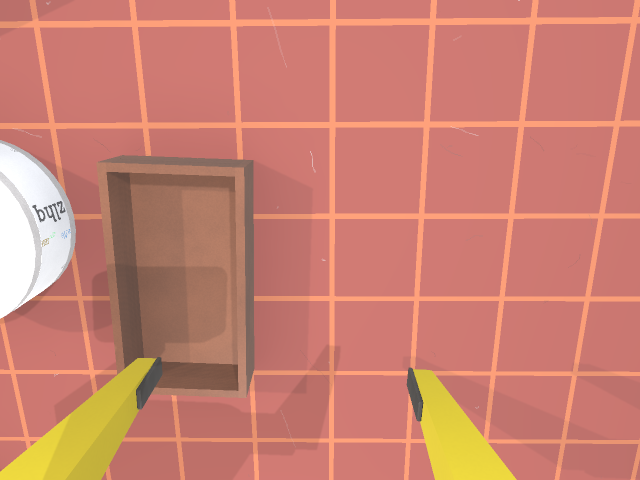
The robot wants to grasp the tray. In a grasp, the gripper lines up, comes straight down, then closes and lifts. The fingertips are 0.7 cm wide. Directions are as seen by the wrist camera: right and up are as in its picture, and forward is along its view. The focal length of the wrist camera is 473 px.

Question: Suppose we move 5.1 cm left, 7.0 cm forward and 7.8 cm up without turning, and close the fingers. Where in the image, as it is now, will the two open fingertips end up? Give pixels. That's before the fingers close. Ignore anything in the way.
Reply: (104, 164) and (273, 171)

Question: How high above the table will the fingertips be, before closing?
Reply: 0.5 cm

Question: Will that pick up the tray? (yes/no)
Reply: yes

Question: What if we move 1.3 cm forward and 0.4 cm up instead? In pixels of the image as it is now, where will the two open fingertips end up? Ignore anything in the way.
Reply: (174, 346) and (400, 355)

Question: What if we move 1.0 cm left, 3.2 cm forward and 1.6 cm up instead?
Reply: (163, 304) and (366, 312)
